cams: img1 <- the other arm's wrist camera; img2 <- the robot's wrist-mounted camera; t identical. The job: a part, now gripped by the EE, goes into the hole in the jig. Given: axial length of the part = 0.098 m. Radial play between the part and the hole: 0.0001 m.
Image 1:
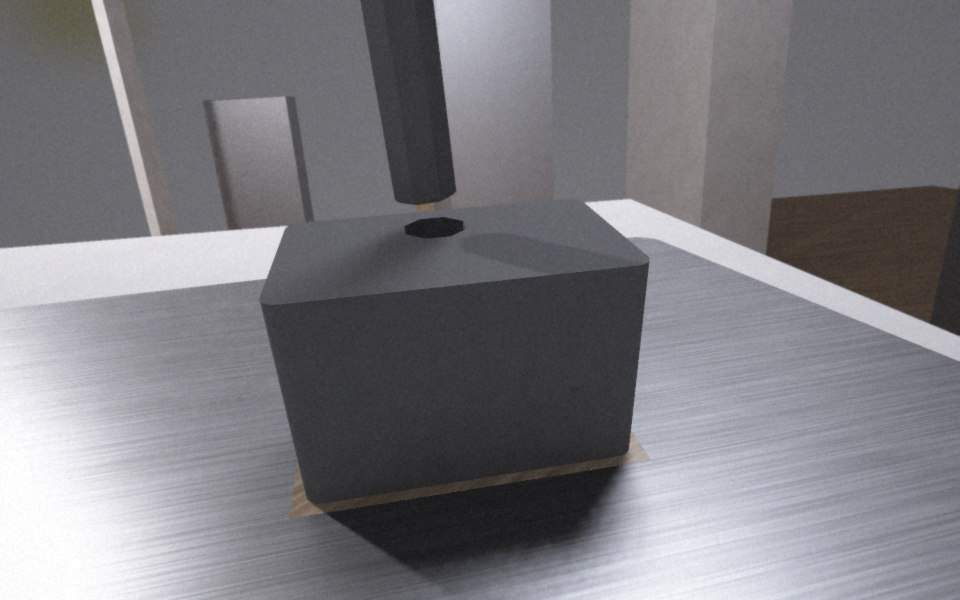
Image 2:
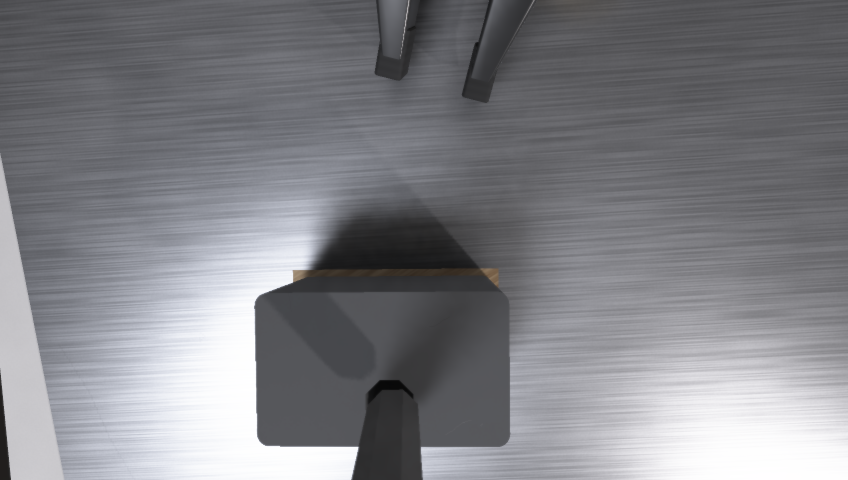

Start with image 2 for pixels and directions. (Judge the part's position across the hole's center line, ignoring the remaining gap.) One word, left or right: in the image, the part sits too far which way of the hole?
right

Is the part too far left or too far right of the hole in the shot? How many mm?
Right, 1.8 mm

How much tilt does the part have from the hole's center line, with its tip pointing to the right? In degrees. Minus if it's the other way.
-4

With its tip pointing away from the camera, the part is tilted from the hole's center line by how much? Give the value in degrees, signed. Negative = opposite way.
+1

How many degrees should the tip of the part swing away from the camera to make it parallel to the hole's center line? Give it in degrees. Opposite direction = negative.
-1
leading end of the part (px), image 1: (425, 195)
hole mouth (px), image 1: (435, 227)
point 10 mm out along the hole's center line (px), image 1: (432, 188)
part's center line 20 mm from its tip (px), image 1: (412, 112)
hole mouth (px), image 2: (389, 403)
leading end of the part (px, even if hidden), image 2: (393, 413)
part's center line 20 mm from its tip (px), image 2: (390, 442)
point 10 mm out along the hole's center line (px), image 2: (386, 415)
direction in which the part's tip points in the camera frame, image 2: [-0.04, -0.02, 1.00]
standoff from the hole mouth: 0.84 cm
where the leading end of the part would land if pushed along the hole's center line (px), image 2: (395, 403)
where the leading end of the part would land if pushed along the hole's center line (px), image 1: (427, 228)
